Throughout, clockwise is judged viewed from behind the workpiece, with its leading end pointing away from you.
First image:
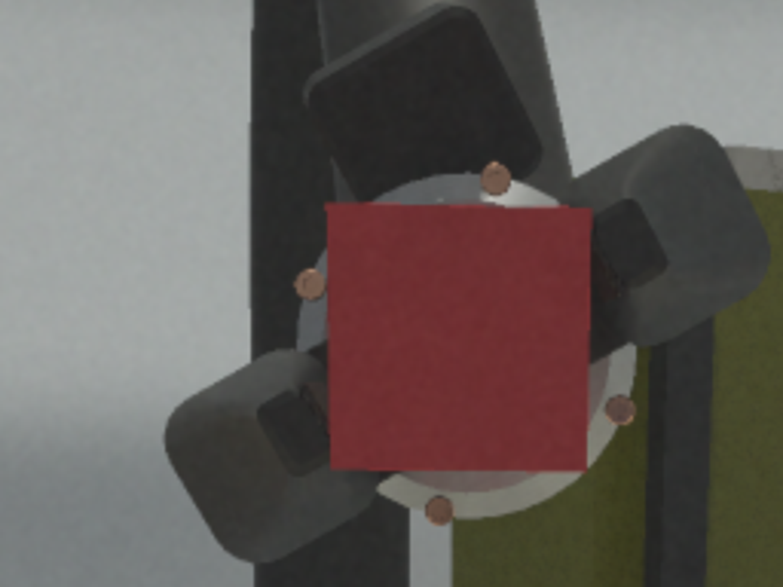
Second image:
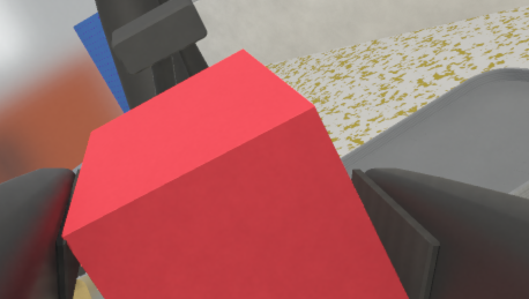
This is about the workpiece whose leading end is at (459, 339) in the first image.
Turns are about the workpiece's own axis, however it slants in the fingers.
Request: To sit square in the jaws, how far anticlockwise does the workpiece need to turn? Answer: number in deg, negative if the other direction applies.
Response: -30
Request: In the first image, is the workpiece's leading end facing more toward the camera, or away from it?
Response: toward
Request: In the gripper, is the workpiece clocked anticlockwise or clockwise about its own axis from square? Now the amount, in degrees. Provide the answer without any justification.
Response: anticlockwise, 30°
